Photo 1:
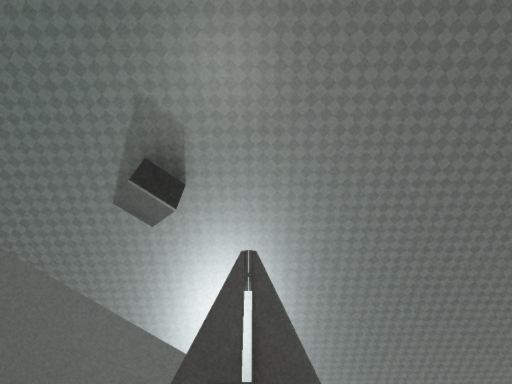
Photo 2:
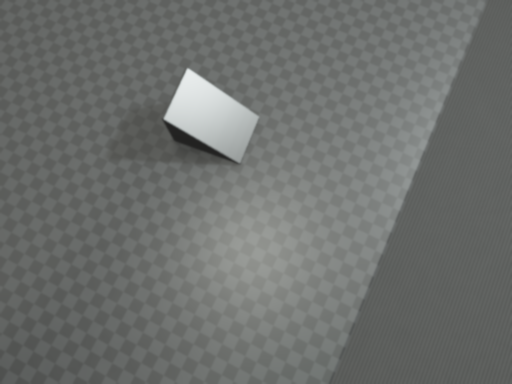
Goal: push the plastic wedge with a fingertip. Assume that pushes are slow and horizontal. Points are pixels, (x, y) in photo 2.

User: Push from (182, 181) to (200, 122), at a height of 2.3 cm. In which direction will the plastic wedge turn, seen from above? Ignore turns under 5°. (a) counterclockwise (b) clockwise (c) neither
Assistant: c
